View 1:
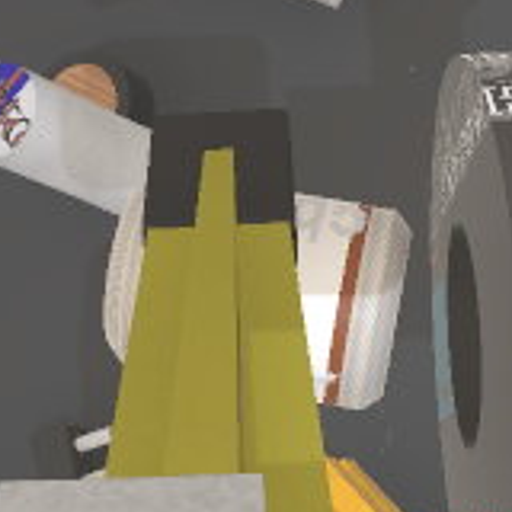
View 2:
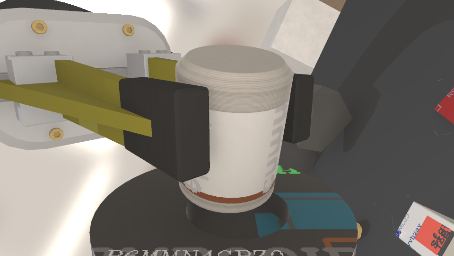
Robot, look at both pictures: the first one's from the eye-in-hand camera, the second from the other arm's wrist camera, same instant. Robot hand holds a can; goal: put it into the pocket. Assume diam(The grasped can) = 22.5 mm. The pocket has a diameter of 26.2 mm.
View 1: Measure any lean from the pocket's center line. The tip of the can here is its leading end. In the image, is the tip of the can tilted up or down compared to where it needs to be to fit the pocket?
down
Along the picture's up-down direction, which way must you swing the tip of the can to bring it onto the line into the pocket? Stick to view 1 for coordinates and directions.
Upward
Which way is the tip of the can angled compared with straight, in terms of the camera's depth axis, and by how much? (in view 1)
Toward the camera, 5.1°
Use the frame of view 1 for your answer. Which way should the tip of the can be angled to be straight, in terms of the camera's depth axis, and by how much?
Away from the camera, 5.1°
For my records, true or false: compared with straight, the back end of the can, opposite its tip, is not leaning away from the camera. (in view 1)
False
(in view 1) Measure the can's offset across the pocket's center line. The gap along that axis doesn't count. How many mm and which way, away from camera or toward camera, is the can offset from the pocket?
2.5 mm toward the camera.
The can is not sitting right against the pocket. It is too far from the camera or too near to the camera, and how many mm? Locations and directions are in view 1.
Too near to the camera, by 2.5 mm.
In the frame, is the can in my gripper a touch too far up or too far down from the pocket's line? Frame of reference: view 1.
up
